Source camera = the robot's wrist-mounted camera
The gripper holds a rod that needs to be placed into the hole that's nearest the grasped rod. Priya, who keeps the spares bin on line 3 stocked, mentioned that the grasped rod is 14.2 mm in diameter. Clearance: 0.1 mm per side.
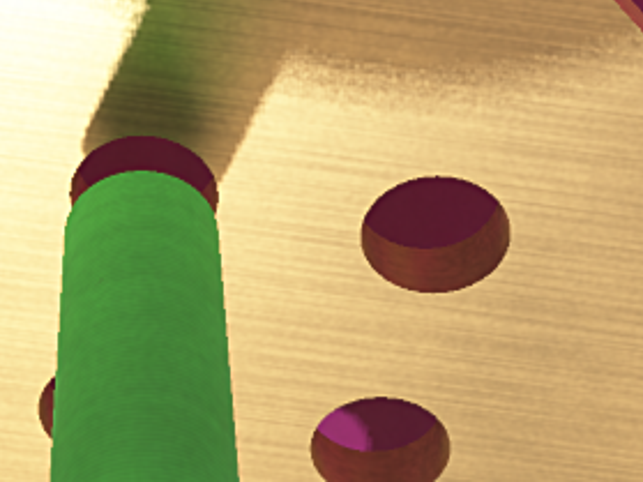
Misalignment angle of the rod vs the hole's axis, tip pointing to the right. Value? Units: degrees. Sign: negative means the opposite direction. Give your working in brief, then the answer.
Tip at (141, 228)
20 mm back along its center line: (143, 400)
If it were straight, that would be at (132, 414)
The difference has a component of 10.5 px to the right
At about 12.53 px/mm, that's 10.5 / 12.53 = 0.8 mm
Its tail end leans asin(0.8 / 20) = 2° that way, so its tip points to the left
Final answer: -2

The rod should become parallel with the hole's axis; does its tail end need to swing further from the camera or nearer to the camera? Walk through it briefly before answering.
Tip at (141, 228)
20 mm back along its center line: (143, 400)
If it were straight, that would be at (132, 414)
The difference has a component of 14.0 px nearer to the camera
At about 9.35 px/mm, that's 14.0 / 9.35 = 1.5 mm
Its tail end leans asin(1.5 / 20) = 4° that way, so its tip points further from the camera
Final answer: Further

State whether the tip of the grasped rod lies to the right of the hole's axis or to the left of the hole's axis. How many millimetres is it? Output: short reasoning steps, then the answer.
Tip at (141, 228), hole at (144, 196)
Gap along the axis ≈ 6.7 mm
Pushed straight in, it lands at (143, 177)
Its miss has a component of 1.0 px to the left
Scale that way ≈ 10.35 px/mm
Offset = 1.0 / 10.35 = 0.1 mm
Final answer: 0.1 mm left
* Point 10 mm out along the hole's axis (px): (140, 275)
